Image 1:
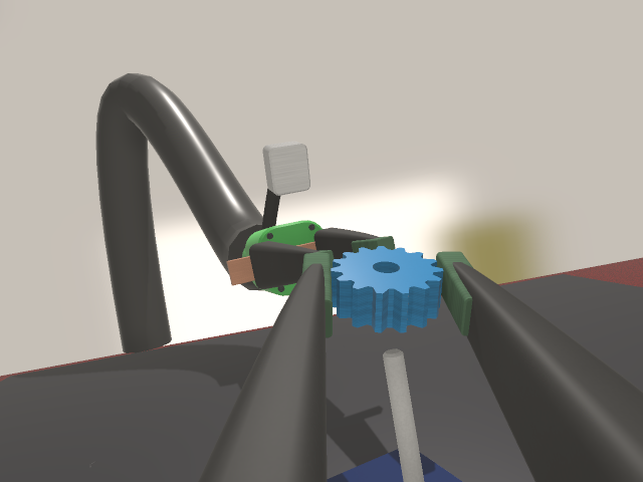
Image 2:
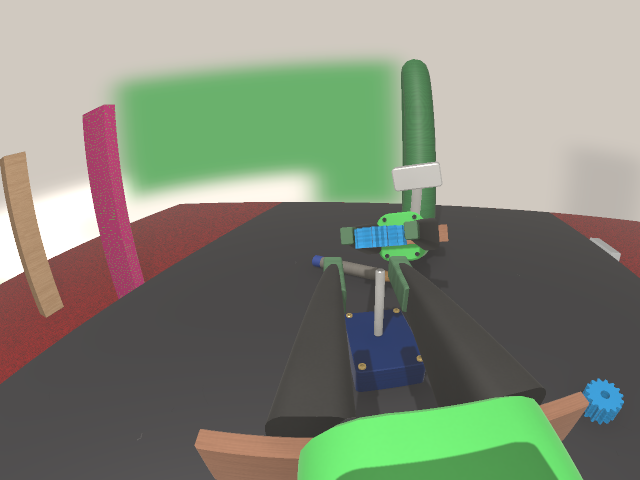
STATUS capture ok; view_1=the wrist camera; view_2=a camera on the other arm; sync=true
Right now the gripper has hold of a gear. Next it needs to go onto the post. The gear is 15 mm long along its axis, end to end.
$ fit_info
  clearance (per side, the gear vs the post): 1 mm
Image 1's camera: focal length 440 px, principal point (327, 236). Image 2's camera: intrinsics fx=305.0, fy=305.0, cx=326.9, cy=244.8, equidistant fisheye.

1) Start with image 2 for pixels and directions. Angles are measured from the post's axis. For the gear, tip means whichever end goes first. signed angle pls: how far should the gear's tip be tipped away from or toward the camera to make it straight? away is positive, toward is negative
+21°
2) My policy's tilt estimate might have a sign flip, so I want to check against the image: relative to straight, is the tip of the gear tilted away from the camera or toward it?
The tip is tilted toward the camera.
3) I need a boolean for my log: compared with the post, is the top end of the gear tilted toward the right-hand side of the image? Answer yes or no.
no
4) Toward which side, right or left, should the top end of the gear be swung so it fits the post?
right
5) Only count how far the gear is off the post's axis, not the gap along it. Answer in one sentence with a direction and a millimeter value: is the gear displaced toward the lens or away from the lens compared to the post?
It is displaced 1.7 mm away from the lens.
